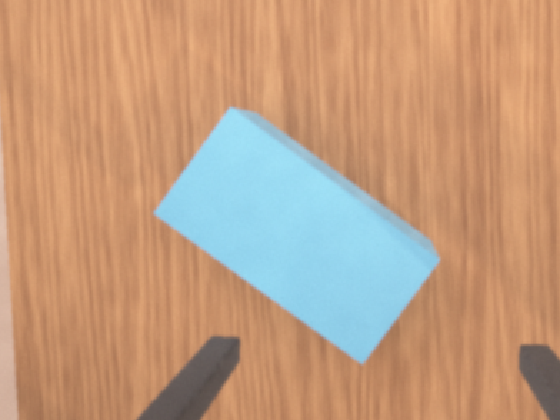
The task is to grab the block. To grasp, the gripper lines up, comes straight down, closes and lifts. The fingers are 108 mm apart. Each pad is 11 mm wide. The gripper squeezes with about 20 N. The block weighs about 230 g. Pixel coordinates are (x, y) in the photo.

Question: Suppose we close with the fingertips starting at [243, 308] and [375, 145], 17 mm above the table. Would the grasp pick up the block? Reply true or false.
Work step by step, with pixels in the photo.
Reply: Way in: clear.
The fingers overlap it by 19 mm from their tips.
Width at the pads: 60 mm
Once gripped, the pads press on it head-on.
Weight: about 230 g
Center of mass: [305, 228], 1 mm horizontally from the middle of where it's gripped
The pads can hold that.
Answer: true
